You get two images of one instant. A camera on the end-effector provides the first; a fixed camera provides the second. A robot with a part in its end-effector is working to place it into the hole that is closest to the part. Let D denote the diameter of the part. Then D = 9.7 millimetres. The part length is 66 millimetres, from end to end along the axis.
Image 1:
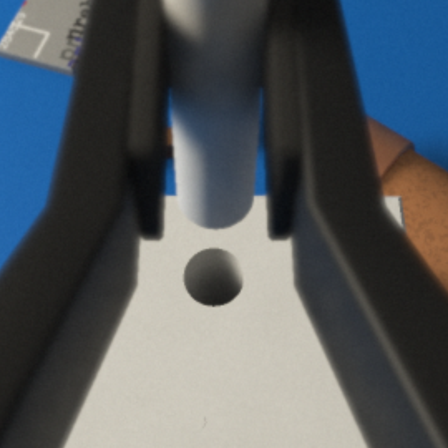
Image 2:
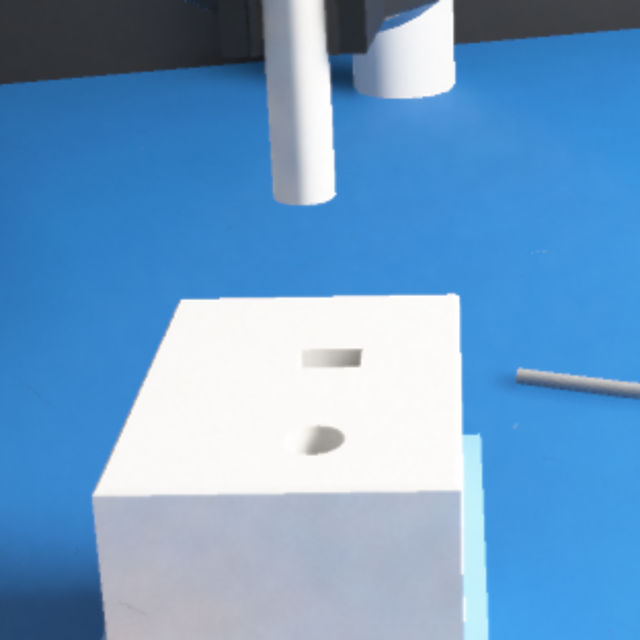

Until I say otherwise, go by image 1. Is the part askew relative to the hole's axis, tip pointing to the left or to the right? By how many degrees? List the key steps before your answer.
Tip at [215, 193]
30 mm back along its center line: [215, 48]
If it were straight, that would be at [215, 48]
The difference has a component of 0.0 px to the left
At about 9.94 px/mm, that's 0.0 / 9.94 = 0.0 mm
Its top leans asin(0.0 / 30) = 0° that way
So: 0 degrees

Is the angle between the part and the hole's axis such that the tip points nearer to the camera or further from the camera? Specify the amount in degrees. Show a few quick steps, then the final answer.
If it were straight, the part would be seen about 28° from end-on
It's seen about 28° from end-on
Its top leans 28 - 28 = 0°
So: 0 degrees

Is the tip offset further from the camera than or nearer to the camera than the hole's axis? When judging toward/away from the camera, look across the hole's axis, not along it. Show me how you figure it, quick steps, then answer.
Image 1: tip at [215, 193], hole at [213, 276]
Image 2: tip at [304, 194], hole at [314, 439]
Let g be the gap along the axis, d the offset away from image 1's camera, and s the offset to the right in image 1
s ≈ 0.3 mm
In image 1 it looks 10.0 mm out along the axis: 0.4 g + 0.92 d = 10.0
In image 2 it looks 38.2 mm out along the axis: 0.88 g - 0.47 d + 0.05 s = 38.2
Solving: g = 39.9 mm, d = -6.5 mm
So: nearer
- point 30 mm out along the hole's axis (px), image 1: [213, 187]
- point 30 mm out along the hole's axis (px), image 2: [305, 268]
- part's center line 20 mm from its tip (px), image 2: [297, 72]
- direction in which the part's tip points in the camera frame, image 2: [0.02, 0.96, 0.29]
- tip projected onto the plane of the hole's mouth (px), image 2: [316, 421]
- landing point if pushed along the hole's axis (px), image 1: [215, 315]
